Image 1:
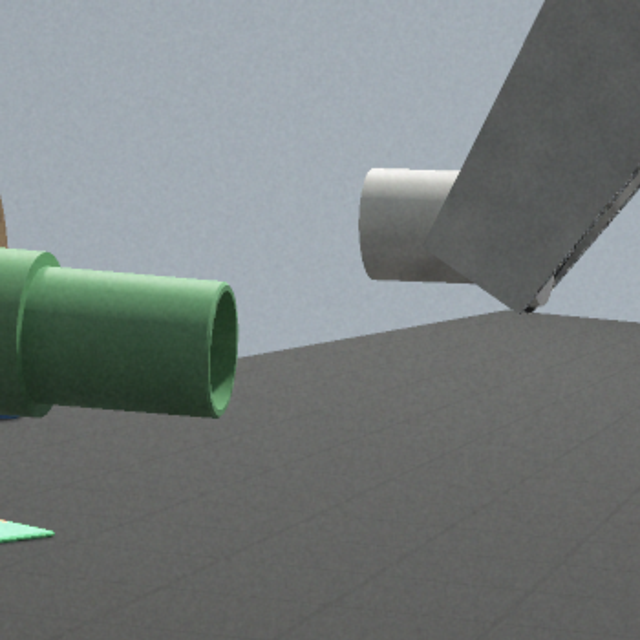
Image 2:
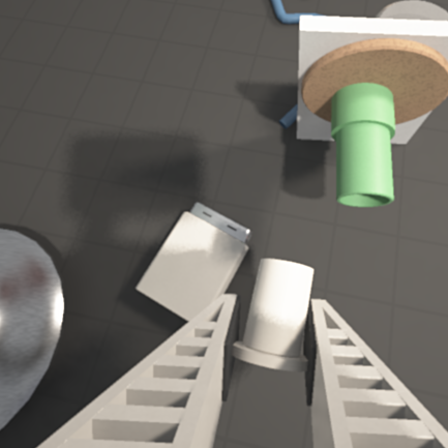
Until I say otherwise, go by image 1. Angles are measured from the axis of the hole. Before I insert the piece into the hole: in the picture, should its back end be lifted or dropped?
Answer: Dropped
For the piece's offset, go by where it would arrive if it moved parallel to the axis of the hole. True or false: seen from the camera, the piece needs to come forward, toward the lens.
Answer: False
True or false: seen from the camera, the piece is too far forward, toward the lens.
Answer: True
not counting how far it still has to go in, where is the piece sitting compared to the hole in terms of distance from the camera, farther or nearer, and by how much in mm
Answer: nearer, 26.2 mm
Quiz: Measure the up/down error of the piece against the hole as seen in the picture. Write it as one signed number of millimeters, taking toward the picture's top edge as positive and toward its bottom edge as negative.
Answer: +18.7 mm
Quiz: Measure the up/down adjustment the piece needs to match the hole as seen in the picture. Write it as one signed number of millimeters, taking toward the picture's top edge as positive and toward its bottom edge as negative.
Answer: -18.7 mm
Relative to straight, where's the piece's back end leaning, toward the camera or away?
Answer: It's leaning toward the camera.
